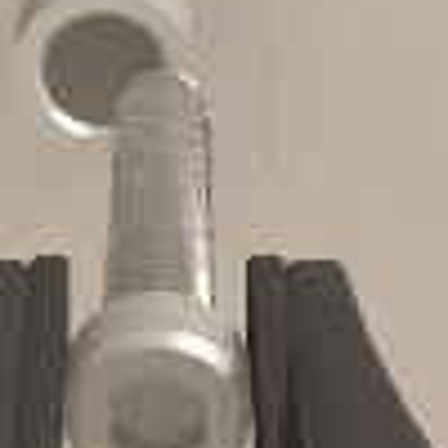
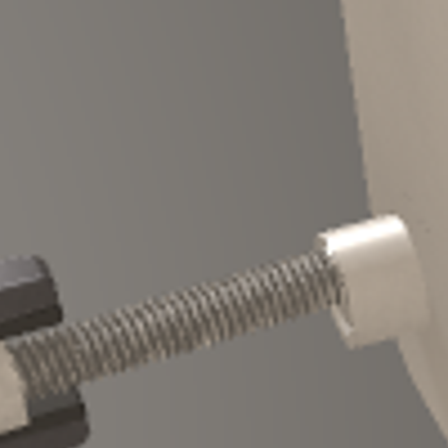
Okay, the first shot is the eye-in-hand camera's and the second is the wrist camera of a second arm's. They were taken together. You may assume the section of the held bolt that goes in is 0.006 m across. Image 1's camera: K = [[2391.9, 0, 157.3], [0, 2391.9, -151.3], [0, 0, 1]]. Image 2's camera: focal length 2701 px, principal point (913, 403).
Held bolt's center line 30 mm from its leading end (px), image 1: (158, 369)
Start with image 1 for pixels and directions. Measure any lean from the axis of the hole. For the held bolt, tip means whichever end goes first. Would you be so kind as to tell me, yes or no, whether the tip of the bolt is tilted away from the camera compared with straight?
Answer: No
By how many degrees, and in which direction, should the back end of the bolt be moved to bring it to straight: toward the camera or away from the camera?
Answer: 1.7°, toward the camera
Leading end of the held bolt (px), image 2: (335, 274)
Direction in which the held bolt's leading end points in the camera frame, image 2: [0.88, -0.31, 0.37]
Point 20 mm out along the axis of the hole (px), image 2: (125, 350)
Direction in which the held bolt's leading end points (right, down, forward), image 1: [0.01, -0.33, 0.94]
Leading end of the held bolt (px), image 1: (163, 110)
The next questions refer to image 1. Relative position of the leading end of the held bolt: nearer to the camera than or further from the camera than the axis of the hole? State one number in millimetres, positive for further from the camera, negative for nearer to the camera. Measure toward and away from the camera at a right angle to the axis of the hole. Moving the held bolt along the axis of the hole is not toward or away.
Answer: +2
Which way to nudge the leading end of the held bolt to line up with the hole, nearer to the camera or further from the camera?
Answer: Nearer
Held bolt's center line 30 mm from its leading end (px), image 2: (14, 373)
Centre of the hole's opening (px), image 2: (335, 291)
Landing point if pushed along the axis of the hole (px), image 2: (338, 274)
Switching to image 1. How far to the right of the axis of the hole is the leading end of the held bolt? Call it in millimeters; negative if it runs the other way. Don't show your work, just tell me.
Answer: +4
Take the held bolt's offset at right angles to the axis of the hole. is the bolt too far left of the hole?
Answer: no
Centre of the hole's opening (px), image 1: (103, 75)
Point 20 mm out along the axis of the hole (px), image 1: (95, 220)
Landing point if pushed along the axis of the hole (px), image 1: (163, 109)
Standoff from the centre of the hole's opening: 0 mm
